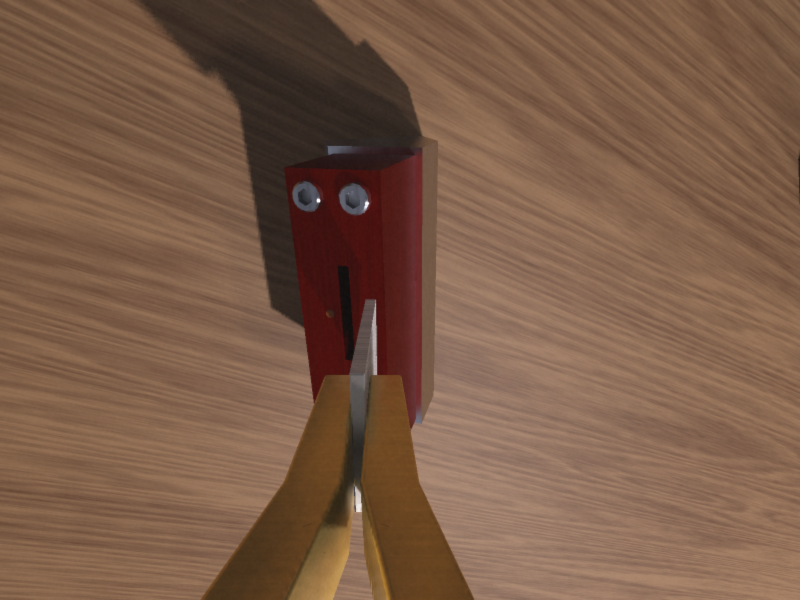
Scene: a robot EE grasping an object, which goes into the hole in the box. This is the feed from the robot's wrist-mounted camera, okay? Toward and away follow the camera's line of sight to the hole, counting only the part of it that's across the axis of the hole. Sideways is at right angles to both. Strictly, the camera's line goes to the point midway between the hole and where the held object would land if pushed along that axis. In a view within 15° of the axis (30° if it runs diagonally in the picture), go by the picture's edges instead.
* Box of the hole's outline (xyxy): [337, 265, 355, 361]
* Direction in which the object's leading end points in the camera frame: [0.00, -0.30, 0.95]
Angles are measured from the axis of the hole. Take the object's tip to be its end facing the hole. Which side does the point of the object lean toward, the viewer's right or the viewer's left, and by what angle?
The viewer's left, 10.8°
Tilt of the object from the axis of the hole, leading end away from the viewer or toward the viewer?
Away
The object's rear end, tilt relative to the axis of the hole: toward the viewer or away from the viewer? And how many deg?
17.1 degrees toward
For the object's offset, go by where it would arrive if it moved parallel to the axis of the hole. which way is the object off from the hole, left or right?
right
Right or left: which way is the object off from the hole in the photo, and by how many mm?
Right, 9.4 mm
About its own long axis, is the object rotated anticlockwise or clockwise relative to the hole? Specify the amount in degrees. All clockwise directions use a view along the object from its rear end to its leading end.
0.0 degrees
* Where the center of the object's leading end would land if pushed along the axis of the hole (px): (381, 338)
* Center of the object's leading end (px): (371, 351)
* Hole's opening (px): (346, 315)
